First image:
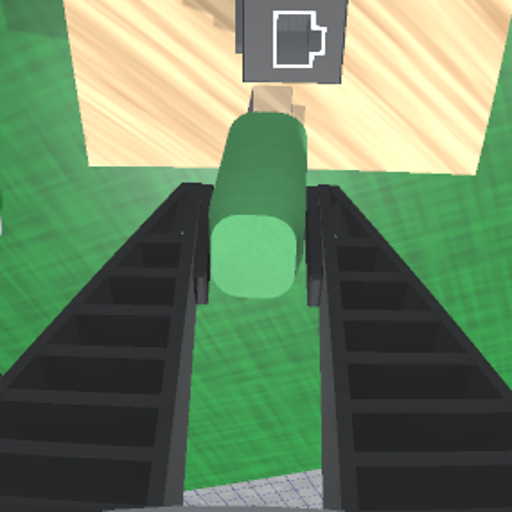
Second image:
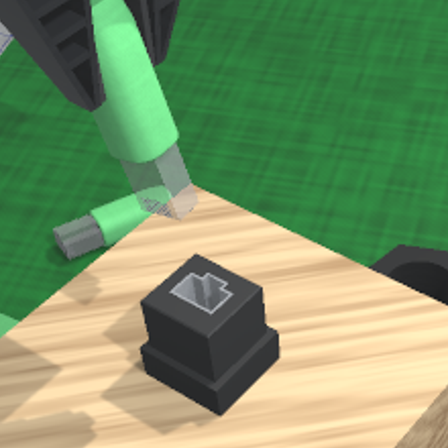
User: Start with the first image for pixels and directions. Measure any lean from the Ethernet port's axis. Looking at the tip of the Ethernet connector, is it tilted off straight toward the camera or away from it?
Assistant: Away
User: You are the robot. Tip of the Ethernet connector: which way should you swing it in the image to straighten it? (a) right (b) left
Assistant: b
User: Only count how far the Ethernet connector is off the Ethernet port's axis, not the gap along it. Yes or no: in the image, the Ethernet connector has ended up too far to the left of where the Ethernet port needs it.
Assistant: Yes
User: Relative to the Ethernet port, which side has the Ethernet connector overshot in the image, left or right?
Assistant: Left
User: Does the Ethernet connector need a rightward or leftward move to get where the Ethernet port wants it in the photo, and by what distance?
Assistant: Rightward, 4.4 mm
